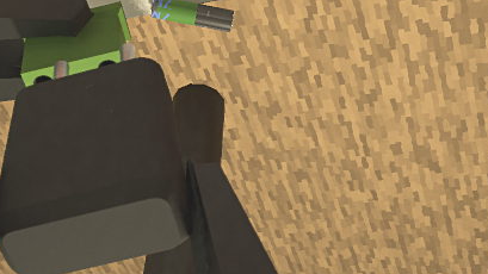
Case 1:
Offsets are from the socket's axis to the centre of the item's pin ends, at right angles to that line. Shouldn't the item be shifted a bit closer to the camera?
No

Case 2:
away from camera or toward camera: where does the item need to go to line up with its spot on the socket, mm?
away from camera, 7.0 mm

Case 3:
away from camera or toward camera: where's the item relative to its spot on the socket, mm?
toward camera, 7.0 mm

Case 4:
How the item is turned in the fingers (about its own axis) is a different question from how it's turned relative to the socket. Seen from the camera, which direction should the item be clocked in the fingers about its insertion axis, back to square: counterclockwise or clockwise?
clockwise

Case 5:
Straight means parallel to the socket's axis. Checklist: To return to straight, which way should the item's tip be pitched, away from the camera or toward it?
The tip should be pitched 3° toward the camera.

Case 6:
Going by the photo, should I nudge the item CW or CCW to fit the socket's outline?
Nudge it 2° CW.

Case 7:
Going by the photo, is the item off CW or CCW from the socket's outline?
It's off 2° CCW.

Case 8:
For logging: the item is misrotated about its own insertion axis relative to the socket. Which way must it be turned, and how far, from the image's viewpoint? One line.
clockwise 2 degrees

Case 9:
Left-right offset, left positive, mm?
-5.2 mm

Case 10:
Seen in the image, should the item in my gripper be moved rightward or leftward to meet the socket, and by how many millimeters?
Leftward, 5.2 mm
